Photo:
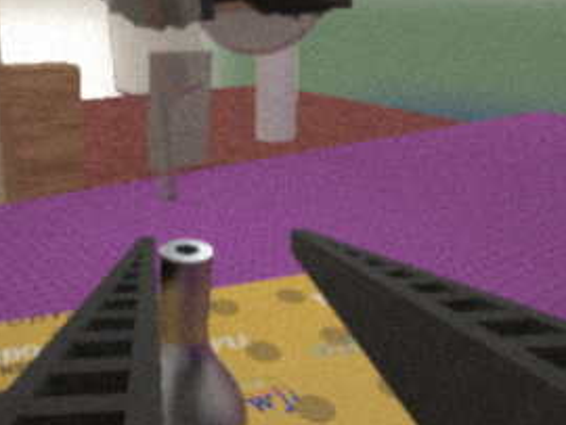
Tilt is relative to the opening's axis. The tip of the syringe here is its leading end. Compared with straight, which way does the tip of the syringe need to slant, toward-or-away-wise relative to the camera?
Away from the camera
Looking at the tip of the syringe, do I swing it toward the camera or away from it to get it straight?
Away
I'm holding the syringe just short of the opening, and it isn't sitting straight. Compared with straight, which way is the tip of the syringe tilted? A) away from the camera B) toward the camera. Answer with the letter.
B
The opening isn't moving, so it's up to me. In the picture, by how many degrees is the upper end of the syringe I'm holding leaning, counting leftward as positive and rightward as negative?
6.9°
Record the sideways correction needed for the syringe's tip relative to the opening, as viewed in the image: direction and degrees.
Left, 6.9°
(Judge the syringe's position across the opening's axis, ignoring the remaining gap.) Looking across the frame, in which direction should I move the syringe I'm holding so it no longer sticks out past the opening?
To the right.
